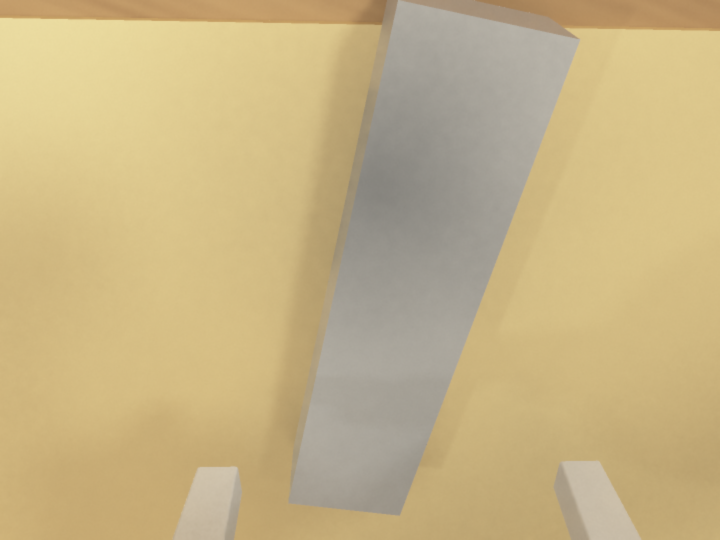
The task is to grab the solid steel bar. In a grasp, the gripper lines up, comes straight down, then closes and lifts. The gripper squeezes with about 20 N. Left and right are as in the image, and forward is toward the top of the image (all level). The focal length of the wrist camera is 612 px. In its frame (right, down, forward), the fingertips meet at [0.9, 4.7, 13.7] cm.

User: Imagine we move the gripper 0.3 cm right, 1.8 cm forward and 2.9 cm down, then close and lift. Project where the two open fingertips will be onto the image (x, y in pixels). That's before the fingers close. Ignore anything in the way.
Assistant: [261, 334] and [546, 330]

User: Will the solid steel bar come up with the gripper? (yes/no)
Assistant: no
